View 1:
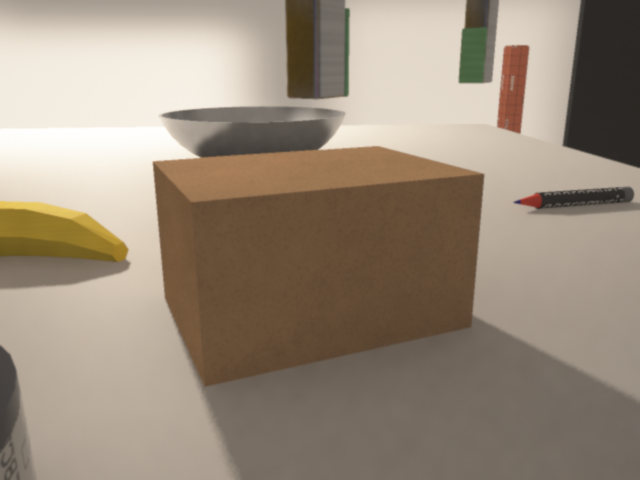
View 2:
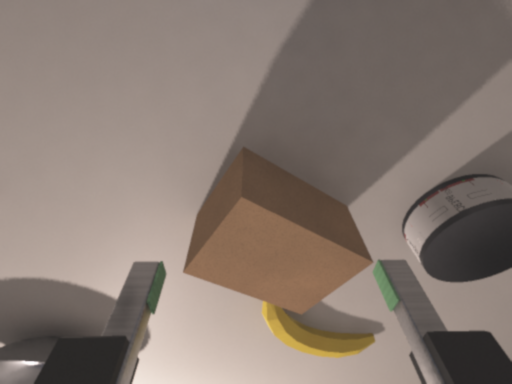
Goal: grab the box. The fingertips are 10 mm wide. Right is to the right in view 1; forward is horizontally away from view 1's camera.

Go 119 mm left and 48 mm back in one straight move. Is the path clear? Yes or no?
Yes
